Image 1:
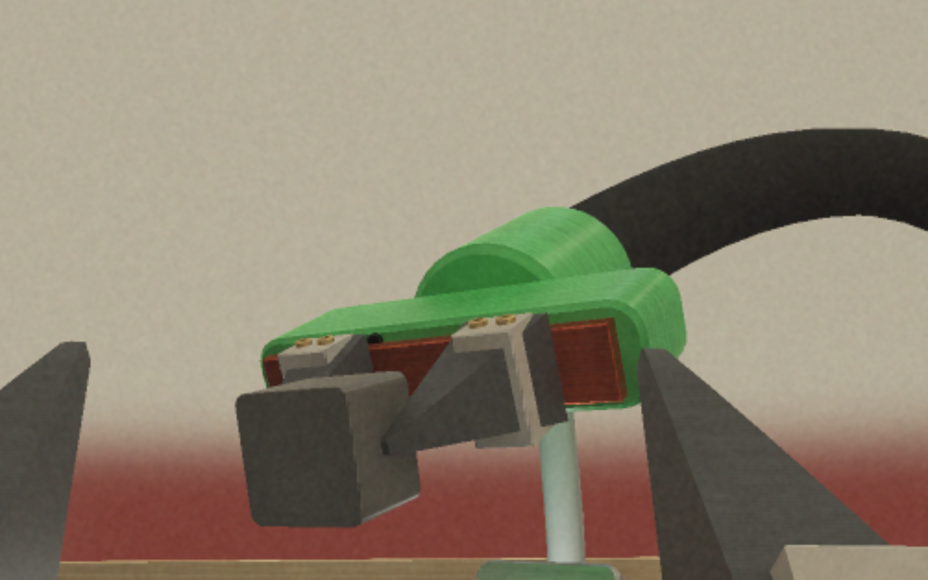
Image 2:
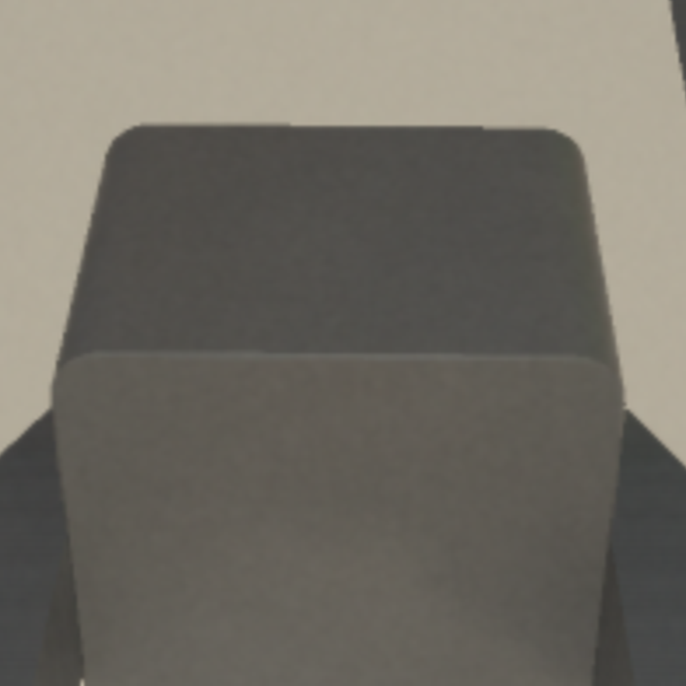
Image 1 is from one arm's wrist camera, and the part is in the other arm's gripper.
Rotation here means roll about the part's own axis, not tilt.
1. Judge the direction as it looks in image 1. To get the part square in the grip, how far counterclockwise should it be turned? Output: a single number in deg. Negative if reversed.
0.2
